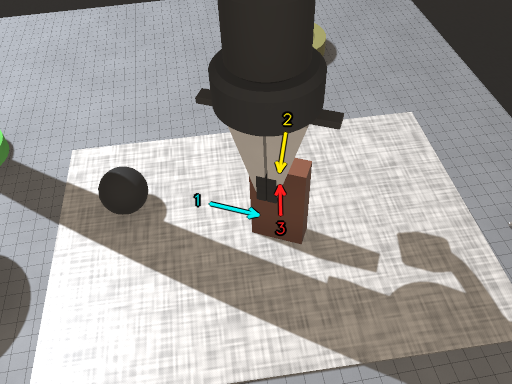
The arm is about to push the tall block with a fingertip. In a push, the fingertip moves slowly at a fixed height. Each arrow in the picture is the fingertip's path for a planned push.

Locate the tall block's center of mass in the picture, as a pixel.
(279, 199)
